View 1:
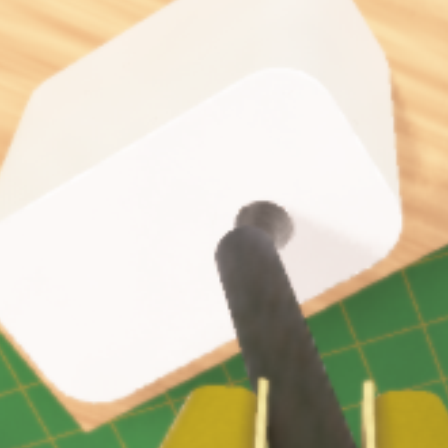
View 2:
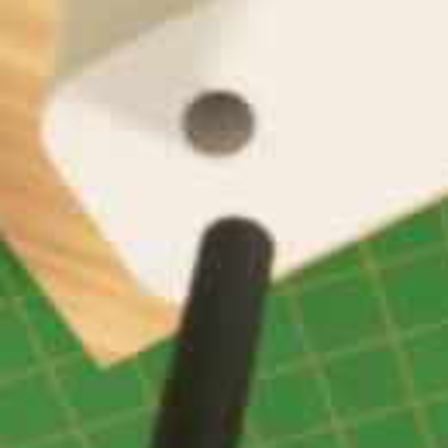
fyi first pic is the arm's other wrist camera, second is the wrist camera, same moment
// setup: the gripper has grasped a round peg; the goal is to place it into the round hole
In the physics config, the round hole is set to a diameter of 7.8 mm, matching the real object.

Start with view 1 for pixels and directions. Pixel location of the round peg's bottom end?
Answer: (245,256)
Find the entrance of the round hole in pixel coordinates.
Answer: (263,228)
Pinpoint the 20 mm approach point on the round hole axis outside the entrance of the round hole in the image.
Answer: (257,306)
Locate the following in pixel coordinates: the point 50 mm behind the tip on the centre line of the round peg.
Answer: (310,441)
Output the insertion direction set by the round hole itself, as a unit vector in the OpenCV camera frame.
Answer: [0.01, -0.59, 0.80]
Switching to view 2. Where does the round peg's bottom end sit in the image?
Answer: (237,246)
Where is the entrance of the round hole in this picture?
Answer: (219,124)
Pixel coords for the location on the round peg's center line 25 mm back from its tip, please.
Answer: (199,422)
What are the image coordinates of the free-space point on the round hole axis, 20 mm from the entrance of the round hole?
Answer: (225,215)
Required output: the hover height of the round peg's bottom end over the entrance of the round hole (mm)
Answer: 17 mm
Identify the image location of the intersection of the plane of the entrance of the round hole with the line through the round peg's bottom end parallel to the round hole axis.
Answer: (231,168)
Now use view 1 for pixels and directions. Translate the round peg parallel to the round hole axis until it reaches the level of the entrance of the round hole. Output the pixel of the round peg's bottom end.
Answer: (251,193)
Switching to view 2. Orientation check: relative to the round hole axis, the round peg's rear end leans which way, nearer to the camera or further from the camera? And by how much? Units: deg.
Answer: further, 8 degrees
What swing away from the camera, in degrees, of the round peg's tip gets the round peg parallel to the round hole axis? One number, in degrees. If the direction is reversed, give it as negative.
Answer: 8
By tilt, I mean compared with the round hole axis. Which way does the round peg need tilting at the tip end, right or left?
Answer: Left
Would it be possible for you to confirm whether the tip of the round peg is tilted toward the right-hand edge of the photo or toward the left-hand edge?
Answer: It is tilted toward the right-hand edge.
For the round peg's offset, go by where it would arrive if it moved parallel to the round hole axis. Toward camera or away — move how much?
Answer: 5 mm toward the camera.
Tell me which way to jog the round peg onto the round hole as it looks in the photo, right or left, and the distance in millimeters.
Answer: Left, 1 millimeter
